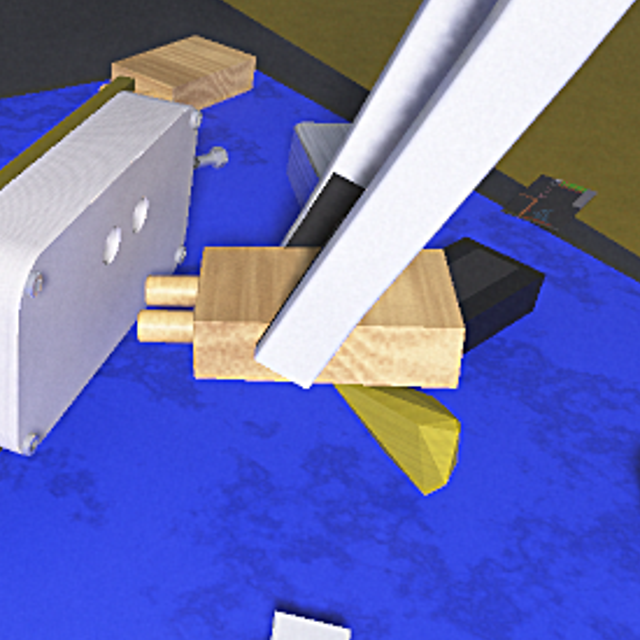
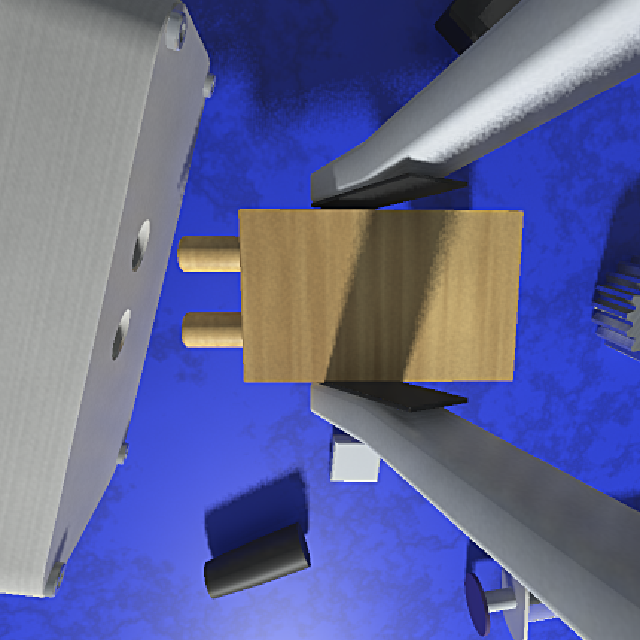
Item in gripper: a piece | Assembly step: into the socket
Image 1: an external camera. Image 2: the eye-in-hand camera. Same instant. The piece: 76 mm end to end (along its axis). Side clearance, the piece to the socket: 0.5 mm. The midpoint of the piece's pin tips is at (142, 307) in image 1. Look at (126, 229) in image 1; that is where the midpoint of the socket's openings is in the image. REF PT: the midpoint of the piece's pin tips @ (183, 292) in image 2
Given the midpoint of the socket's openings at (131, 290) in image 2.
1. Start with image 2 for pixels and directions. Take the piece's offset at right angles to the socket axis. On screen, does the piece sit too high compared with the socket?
Yes

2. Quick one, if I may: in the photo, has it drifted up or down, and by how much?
Up, 2.3 mm

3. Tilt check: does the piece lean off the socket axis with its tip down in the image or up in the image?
down

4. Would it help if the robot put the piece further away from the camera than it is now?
No

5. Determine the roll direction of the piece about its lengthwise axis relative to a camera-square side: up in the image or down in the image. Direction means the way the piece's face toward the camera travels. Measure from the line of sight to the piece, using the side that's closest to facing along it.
down

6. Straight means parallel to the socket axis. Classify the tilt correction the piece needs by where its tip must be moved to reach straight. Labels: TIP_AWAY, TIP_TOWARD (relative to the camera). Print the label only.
TIP_TOWARD

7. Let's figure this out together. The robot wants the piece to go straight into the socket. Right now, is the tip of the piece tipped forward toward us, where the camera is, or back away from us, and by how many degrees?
Back away from us, 11 degrees.

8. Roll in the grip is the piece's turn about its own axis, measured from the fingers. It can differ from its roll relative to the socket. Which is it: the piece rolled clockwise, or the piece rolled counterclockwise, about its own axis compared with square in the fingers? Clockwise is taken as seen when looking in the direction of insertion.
counterclockwise

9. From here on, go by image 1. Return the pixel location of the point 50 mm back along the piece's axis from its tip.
(342, 312)

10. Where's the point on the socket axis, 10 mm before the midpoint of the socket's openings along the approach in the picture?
(162, 239)

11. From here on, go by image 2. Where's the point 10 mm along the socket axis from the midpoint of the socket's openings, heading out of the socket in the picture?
(184, 303)

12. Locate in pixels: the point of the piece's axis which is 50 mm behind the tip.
(399, 292)

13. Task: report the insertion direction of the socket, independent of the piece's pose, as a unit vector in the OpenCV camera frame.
[-0.95, -0.25, -0.21]

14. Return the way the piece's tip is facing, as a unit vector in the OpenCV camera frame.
[-1.00, 0.00, -0.04]

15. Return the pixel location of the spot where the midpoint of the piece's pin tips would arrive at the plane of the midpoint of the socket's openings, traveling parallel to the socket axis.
(151, 284)

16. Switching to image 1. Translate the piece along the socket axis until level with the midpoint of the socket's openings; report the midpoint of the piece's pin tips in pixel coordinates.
(117, 299)

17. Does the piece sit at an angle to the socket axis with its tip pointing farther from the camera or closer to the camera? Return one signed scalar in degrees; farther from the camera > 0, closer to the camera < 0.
-10

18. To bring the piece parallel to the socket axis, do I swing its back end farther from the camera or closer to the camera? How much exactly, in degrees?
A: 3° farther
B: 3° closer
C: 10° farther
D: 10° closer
D
